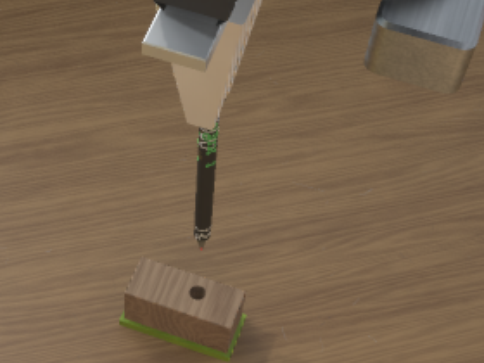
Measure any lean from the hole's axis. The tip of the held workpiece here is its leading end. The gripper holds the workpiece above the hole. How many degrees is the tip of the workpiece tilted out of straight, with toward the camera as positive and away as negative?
-5°

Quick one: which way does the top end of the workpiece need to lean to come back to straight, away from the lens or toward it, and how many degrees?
Away from the lens, 5°

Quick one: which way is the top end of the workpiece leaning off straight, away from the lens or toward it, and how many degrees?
Toward the lens, 5°
